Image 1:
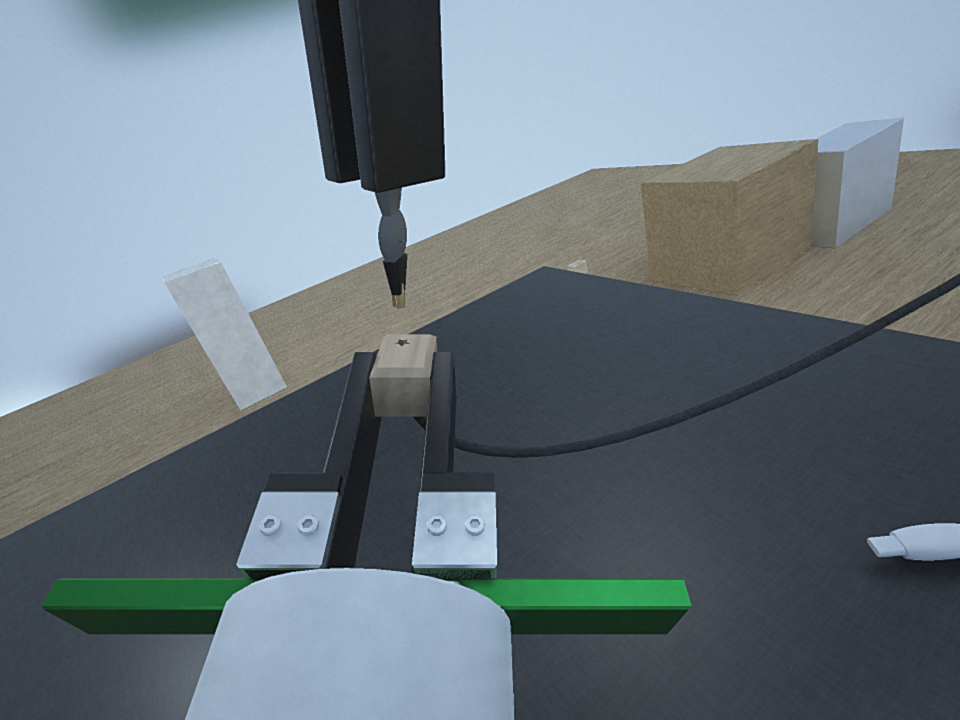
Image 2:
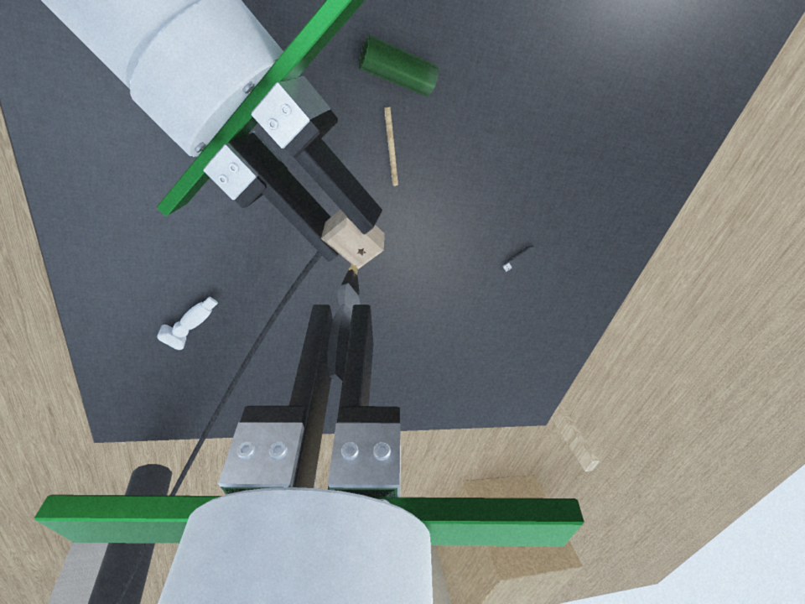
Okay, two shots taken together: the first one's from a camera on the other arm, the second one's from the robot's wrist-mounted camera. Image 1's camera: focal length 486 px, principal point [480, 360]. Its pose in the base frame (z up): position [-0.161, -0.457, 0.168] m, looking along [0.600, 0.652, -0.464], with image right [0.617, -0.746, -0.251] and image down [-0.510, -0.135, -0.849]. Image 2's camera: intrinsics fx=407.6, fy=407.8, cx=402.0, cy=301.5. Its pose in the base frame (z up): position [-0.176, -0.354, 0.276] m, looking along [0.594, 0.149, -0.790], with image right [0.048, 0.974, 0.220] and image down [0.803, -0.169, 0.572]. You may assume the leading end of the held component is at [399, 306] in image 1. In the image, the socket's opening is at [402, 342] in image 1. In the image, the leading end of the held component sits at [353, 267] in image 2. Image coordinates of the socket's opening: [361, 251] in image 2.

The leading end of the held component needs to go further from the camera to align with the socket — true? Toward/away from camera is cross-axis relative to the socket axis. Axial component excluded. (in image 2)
Yes

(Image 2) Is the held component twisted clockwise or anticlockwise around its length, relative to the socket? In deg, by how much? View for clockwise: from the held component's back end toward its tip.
Unclear from this view: probably between 20.0 degrees clockwise and 9.0 degrees anticlockwise. A closer look or another angle would help.

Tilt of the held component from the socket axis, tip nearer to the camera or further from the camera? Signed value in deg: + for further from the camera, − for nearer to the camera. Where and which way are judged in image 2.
0.0

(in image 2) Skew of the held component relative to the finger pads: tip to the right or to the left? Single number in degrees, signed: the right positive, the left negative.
-0.2

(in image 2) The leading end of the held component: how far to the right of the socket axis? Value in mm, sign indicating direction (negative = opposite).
-2.5

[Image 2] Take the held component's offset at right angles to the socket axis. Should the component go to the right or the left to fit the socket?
It should go to the right.
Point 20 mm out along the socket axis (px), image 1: [396, 281]
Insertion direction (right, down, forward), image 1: [0.00, 0.85, 0.53]
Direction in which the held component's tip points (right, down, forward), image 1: [0.00, 0.85, 0.53]
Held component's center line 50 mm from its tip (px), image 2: [340, 356]
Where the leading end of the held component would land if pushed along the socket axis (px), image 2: [356, 249]
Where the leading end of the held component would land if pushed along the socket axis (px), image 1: [403, 346]
